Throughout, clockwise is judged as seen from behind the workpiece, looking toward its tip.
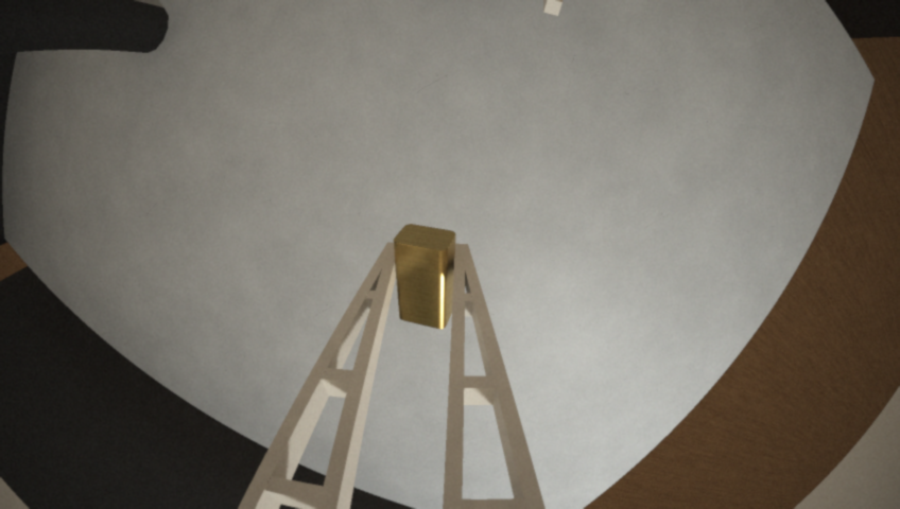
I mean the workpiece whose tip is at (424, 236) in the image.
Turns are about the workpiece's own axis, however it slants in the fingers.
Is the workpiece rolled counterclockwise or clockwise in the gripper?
counterclockwise
